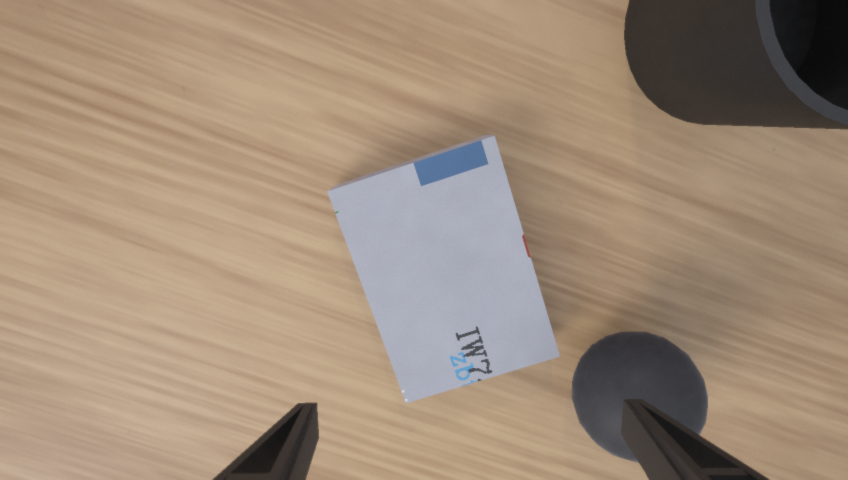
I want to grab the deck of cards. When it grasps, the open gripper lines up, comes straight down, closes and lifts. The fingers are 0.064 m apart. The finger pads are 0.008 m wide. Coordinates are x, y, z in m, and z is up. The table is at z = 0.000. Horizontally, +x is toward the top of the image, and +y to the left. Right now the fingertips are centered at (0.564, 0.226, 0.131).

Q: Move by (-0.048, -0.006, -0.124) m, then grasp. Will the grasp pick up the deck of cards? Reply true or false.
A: false

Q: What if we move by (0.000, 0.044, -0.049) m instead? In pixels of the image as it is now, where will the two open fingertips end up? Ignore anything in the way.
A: (200, 330) and (414, 327)

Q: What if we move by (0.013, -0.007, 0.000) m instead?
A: (347, 360) and (659, 357)
